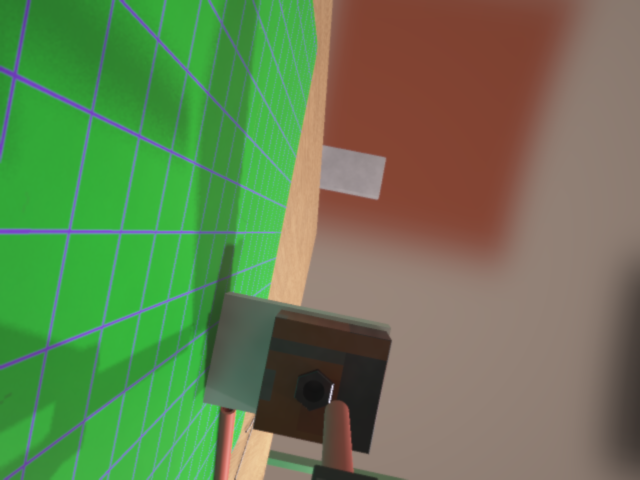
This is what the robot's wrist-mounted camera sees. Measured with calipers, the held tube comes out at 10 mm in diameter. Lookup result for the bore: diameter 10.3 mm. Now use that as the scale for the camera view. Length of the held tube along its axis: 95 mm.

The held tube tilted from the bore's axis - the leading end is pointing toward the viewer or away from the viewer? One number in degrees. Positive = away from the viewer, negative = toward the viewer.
0
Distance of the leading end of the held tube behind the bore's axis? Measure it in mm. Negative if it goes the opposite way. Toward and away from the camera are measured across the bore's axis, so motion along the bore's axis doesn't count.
1.3
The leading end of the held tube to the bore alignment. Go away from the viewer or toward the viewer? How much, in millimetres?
toward, 1.3 mm
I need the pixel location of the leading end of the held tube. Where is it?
[336, 412]
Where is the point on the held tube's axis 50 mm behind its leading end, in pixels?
[337, 462]
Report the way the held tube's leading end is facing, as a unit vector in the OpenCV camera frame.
[0.03, 0.02, 1.00]
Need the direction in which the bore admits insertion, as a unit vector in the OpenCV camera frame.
[0.03, 0.01, 1.00]
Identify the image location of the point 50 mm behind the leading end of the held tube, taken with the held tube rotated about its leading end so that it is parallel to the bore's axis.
[337, 463]
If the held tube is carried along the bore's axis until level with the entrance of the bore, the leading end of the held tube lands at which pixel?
[336, 395]
